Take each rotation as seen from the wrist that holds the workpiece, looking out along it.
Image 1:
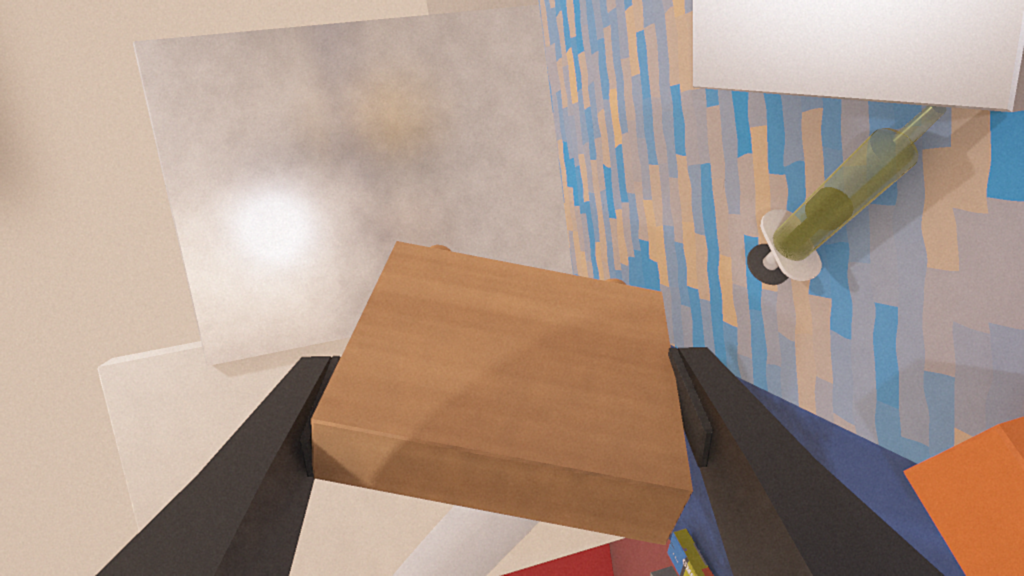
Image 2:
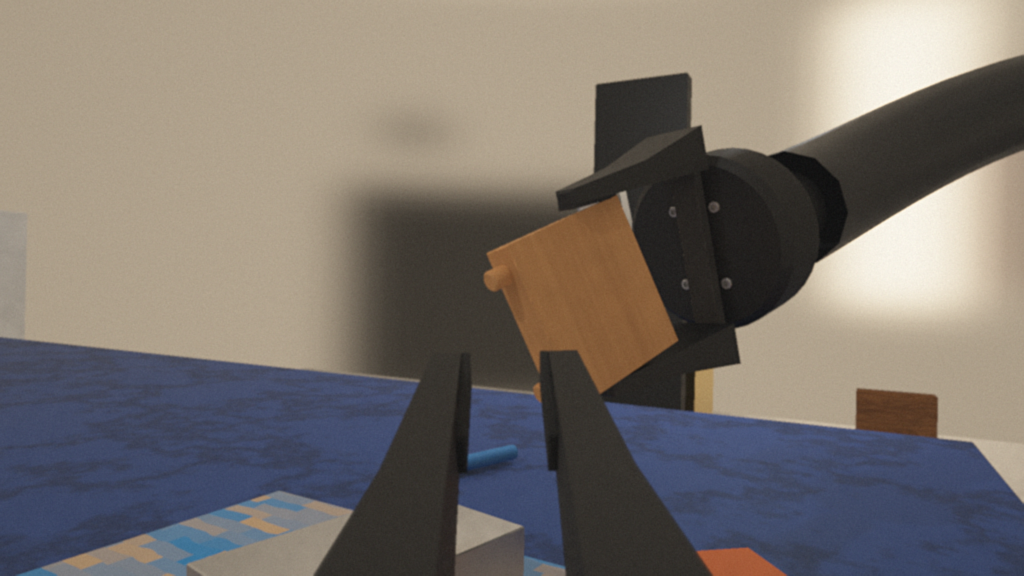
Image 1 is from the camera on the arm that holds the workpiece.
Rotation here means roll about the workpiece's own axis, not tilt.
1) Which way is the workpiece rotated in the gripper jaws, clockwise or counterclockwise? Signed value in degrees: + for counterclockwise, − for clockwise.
-10
